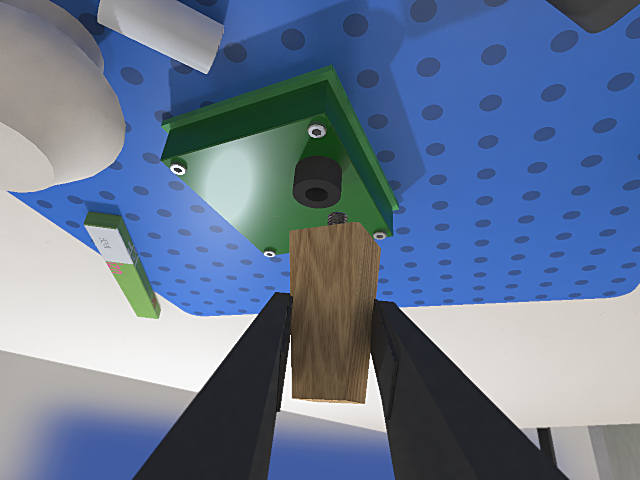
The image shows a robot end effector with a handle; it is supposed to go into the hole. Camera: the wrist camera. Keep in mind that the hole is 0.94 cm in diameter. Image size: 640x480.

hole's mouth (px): (316, 194)
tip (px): (337, 215)
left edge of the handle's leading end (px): (328, 215)
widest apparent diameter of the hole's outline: 24 px
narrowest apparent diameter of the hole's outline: 14 px
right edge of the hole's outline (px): (328, 195)
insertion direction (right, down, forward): [0.06, -0.86, 0.50]
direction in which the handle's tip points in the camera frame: [0.06, -0.92, 0.39]
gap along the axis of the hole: 7.4 mm
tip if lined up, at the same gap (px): (315, 210)
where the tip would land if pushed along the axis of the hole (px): (338, 200)

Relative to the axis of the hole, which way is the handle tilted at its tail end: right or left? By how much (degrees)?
0 degrees

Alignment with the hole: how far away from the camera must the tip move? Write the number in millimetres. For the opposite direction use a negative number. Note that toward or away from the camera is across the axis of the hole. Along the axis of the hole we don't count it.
-2.9

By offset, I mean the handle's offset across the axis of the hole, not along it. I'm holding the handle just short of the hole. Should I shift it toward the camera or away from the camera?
I should shift it toward the camera.

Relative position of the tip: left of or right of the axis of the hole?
right

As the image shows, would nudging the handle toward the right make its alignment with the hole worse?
Yes

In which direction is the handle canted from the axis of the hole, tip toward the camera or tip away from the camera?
toward

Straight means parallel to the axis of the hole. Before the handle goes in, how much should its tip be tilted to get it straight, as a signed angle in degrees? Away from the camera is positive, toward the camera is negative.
+7°
